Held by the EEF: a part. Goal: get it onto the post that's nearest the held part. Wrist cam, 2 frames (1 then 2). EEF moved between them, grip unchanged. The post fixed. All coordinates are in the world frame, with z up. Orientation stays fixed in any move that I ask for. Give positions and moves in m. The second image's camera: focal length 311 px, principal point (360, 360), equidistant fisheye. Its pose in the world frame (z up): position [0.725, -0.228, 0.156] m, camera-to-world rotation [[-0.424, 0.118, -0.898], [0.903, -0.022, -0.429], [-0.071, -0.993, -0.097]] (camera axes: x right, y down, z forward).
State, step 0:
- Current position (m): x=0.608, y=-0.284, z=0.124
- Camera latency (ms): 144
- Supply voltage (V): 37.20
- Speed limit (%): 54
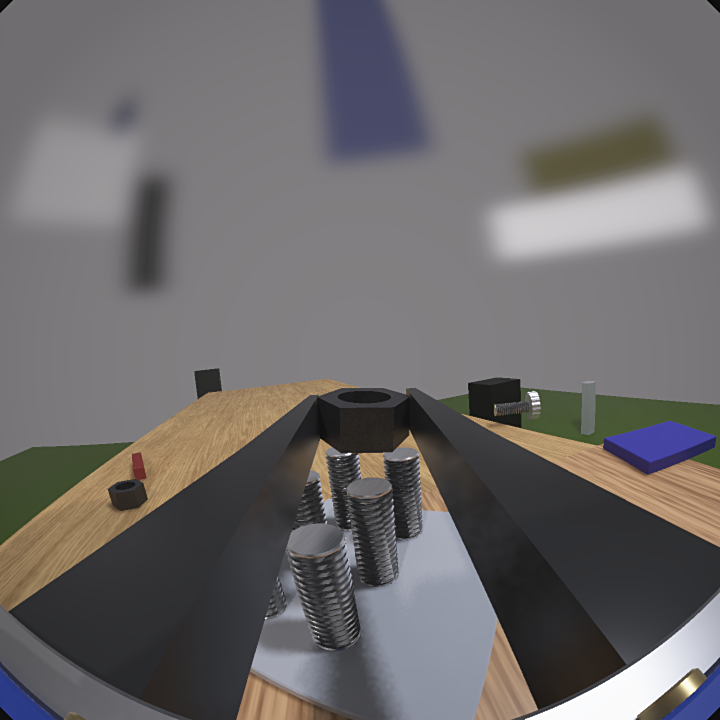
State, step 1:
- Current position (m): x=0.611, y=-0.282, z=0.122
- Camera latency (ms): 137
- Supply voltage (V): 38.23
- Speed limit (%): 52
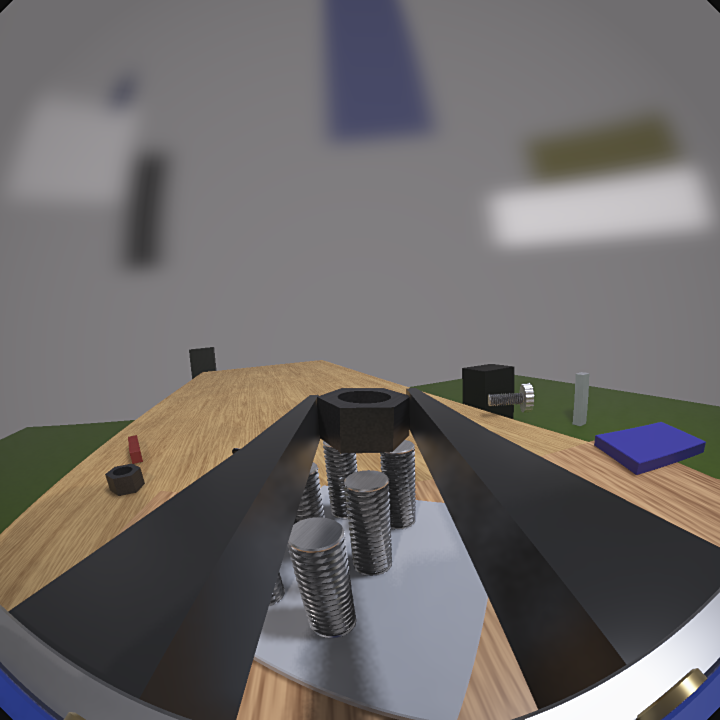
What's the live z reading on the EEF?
0.122

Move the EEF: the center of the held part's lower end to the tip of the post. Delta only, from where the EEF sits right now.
x=-0.003, y=-0.002, z=-0.021

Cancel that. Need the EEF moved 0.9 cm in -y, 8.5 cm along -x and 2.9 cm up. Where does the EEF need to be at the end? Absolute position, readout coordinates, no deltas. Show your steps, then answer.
Now at x=0.611, y=-0.282, z=0.122
Move by x=-0.085, y=-0.009, z=0.029
x: 0.611 - 0.085 = 0.526
y: -0.282 - 0.009 = -0.291
z: 0.122 + 0.029 = 0.151
Final answer: x=0.526, y=-0.291, z=0.151

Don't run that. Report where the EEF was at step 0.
x=0.608, y=-0.284, z=0.124
